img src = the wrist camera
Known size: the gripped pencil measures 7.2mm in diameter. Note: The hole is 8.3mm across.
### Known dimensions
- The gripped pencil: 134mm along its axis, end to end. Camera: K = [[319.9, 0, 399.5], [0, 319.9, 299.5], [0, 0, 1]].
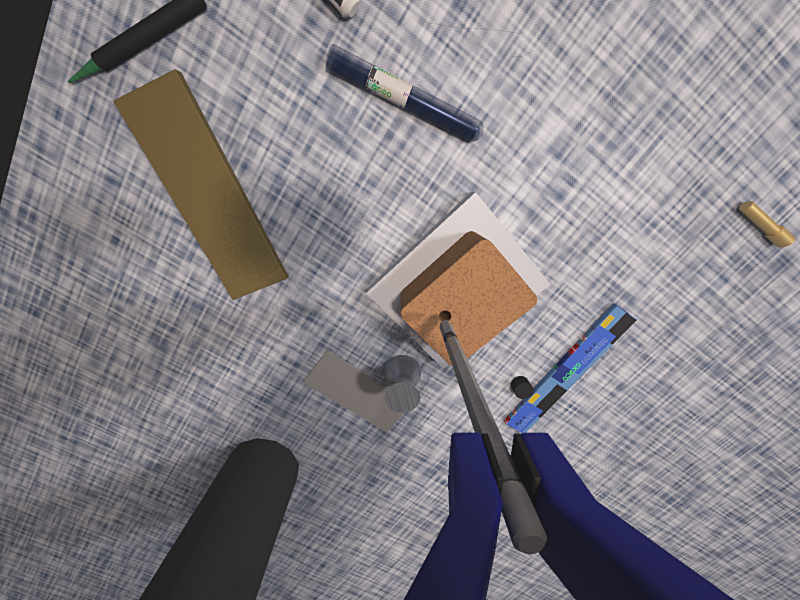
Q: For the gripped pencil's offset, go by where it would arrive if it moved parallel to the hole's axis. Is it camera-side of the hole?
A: Yes.
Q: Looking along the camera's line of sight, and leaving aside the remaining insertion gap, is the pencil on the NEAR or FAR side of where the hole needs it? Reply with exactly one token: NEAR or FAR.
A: NEAR
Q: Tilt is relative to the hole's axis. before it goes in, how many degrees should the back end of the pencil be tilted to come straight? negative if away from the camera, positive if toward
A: -2.7°
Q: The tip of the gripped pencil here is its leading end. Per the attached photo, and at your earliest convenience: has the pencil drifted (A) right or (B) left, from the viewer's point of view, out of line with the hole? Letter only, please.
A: B
